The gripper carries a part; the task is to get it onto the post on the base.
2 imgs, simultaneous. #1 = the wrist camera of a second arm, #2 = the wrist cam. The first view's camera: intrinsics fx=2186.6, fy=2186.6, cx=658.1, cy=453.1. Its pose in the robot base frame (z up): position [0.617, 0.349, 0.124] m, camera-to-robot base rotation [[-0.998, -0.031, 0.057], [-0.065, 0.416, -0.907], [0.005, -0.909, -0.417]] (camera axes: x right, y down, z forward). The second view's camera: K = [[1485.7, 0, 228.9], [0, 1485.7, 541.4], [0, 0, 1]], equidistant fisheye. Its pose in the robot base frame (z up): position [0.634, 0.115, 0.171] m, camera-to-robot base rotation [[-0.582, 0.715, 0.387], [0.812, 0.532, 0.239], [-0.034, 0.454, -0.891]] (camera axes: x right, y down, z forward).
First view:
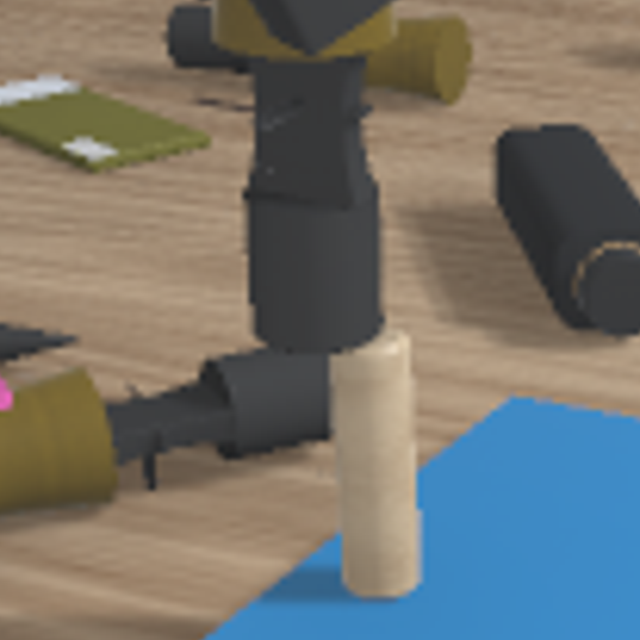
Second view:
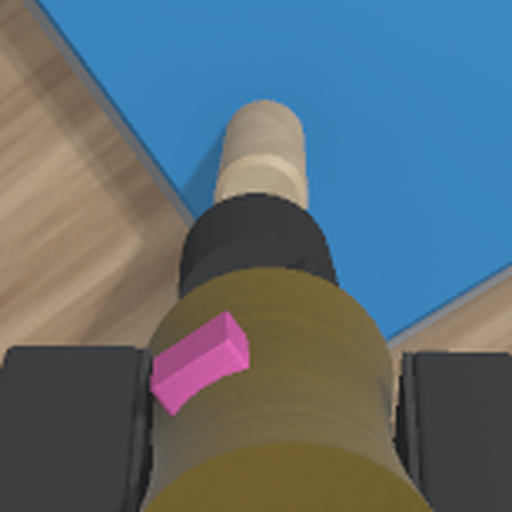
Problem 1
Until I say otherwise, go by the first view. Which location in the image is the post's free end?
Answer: (369,335)
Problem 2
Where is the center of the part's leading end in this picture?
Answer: (318,329)
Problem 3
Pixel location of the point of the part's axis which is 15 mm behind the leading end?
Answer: (312,195)
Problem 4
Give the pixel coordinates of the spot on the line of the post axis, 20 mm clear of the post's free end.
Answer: (359,155)
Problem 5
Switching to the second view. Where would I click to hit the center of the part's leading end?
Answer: (255,264)
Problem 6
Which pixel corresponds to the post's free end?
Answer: (260,201)
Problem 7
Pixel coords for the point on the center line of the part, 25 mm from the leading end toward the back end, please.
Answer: (264,355)
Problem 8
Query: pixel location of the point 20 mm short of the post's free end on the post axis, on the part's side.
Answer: (257,261)
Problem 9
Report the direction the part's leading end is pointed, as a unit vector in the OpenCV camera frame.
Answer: [-0.01, -0.45, 0.89]
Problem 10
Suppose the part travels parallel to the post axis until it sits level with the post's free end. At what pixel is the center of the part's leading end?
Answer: (255,259)
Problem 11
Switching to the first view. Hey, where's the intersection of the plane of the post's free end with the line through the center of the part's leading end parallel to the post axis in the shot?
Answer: (319,344)
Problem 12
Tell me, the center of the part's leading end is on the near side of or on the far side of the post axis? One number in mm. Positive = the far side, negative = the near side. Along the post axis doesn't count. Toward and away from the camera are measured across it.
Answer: -2
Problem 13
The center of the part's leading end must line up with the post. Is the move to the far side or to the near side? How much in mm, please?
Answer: 2 mm to the far side
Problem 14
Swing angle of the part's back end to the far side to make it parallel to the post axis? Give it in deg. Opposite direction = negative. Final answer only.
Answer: 2
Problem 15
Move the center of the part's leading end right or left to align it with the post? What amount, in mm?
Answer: 5 mm right
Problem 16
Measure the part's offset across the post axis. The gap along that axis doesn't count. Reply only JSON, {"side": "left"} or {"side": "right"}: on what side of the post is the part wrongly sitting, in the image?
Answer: {"side": "left"}
